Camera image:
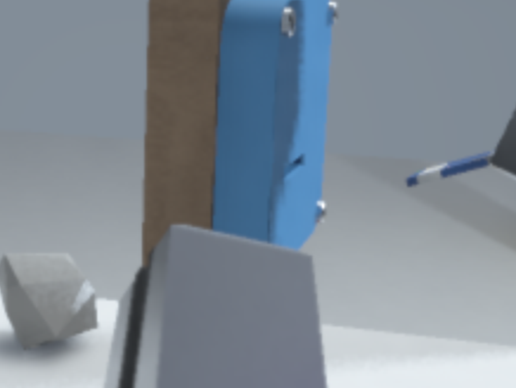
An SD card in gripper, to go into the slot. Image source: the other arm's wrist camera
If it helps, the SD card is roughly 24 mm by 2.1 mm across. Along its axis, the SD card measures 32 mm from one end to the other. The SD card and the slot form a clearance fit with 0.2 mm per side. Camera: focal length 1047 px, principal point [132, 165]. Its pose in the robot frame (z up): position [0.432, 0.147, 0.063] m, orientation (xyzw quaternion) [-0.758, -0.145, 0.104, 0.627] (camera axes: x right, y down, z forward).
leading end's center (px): [412, 178]
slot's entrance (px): [294, 167]
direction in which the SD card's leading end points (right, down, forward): [-0.88, 0.27, 0.39]
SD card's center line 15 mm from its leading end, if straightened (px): [474, 184]
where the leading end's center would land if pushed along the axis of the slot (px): [294, 167]
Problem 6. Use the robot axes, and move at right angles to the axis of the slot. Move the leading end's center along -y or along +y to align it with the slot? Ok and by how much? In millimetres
Can't tell exactly from this view: somewhere between 3 mm -y and 7 mm +y. I'd look again from closer, or from another side.
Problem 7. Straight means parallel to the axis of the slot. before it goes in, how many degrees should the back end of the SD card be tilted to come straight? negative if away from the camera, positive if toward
-4°
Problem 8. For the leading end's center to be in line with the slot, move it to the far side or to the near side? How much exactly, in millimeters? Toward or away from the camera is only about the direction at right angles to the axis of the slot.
Unclear from this view: somewhere between 2 mm to the near side and 12 mm to the far side. I'd look again from closer, or from another side.
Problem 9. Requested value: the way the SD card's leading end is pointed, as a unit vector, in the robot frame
[-0.93, 0.00, -0.36]
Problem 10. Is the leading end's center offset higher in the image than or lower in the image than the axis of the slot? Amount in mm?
0 mm
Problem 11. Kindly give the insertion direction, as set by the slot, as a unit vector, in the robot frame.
[-1.00, 0.00, 0.00]
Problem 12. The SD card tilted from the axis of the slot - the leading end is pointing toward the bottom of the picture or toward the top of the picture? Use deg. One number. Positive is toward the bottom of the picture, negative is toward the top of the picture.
21
